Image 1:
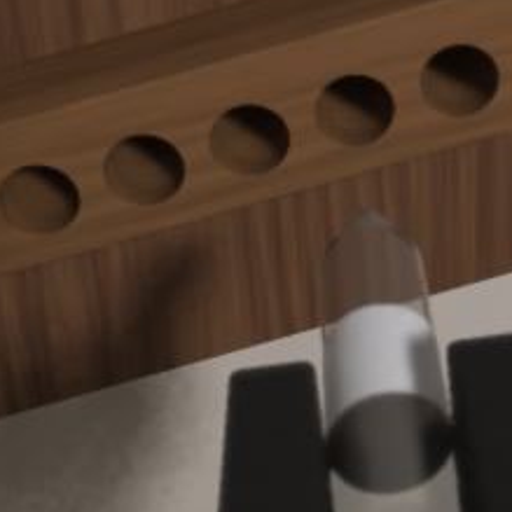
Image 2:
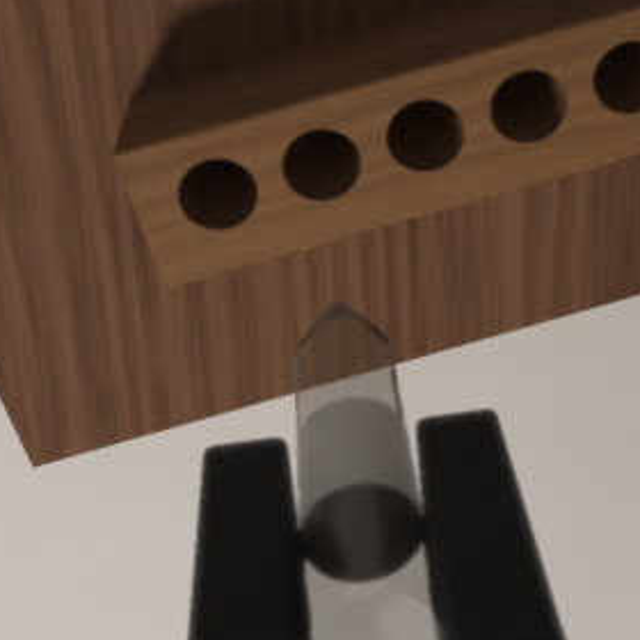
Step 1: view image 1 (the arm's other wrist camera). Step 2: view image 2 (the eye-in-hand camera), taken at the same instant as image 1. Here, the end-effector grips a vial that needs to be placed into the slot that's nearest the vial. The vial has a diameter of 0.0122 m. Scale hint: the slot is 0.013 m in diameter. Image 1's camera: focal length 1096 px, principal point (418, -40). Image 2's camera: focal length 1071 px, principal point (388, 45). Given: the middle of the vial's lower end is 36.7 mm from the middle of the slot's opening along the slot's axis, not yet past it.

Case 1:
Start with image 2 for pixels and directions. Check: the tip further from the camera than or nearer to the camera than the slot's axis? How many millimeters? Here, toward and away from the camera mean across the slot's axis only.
Further, 3.5 mm

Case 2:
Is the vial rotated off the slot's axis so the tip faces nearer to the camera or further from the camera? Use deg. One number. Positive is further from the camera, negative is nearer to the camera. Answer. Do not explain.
0
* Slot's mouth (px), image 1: (354, 110)
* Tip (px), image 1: (365, 218)
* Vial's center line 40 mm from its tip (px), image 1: (391, 452)
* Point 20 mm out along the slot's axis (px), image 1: (361, 174)
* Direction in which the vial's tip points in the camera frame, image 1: [-0.10, -0.33, 0.94]
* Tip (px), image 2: (338, 310)
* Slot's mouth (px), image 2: (321, 165)
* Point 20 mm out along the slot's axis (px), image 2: (328, 225)
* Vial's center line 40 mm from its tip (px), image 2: (363, 542)
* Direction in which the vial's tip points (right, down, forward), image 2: [-0.10, -0.33, 0.94]
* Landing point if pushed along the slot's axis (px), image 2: (324, 184)
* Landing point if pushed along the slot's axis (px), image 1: (352, 91)
